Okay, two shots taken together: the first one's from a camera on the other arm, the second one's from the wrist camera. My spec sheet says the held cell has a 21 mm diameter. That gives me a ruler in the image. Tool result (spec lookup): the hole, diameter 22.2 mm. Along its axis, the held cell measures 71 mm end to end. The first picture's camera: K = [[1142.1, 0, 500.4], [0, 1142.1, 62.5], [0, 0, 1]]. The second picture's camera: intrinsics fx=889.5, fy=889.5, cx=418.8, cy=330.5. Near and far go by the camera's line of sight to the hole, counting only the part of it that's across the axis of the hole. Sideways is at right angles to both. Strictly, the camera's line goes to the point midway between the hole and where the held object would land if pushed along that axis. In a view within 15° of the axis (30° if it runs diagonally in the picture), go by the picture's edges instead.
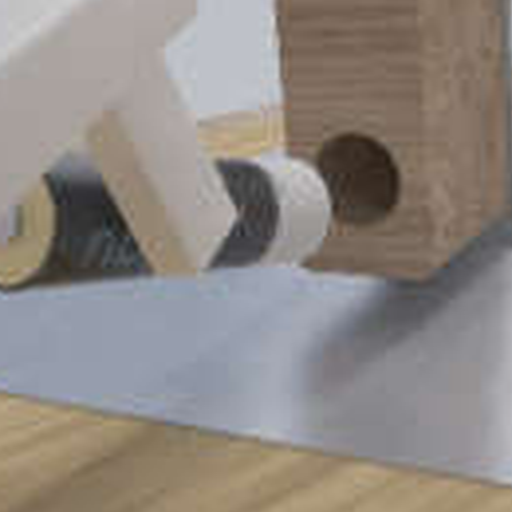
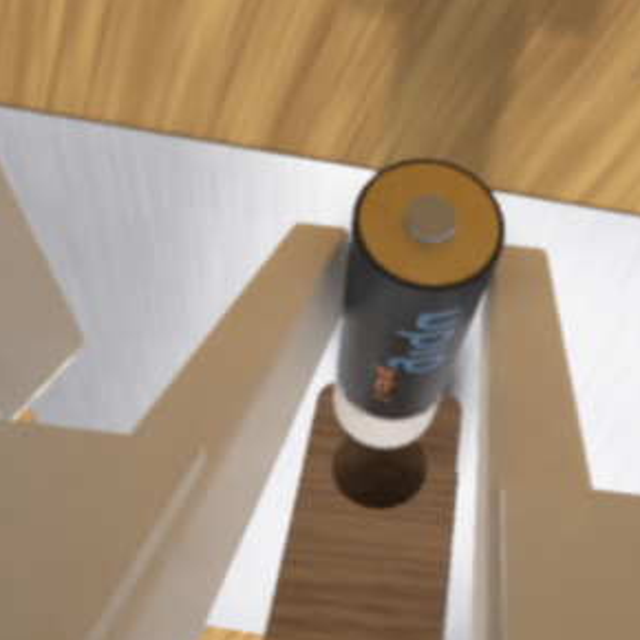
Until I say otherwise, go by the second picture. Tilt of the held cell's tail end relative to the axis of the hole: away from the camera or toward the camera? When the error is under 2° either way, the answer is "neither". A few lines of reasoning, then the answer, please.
If it were straight, the held cell would be seen about 35° from end-on
It's seen about 20° from end-on
Its tail end leans 35 - 20 = 15° toward the camera, so its tip points away from the camera
Answer: Toward

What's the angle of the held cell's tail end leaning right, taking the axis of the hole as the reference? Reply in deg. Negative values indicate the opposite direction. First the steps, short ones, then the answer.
Tip at x=384, y=398
50 mm back along its center line: x=412, y=289
If it were straight, that would be at x=387, y=222
The difference has a component of 25.1 px right
At about 6.31 px/mm, that's 25.1 / 6.31 = 4.0 mm
Its tail end leans asin(4.0 / 50) = 5° that way, so its tip points left
Answer: 5

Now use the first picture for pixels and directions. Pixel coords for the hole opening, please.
x=356, y=180

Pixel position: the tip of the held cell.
x=288, y=210

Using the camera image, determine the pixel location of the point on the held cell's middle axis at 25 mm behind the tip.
x=207, y=214

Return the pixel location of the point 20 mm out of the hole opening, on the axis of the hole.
x=313, y=203

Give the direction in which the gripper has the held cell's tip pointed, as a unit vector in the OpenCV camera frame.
[0.44, 0.09, 0.90]

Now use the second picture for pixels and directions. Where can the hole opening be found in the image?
x=379, y=466

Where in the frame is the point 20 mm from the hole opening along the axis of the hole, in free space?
x=380, y=418

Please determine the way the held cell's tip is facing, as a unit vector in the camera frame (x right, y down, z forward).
[-0.12, 0.41, 0.90]

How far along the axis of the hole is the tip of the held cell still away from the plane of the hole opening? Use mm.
28.7 mm

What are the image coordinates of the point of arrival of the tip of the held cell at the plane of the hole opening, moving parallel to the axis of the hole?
x=383, y=470

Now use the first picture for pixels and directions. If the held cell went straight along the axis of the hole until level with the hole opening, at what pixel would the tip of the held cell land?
x=352, y=176
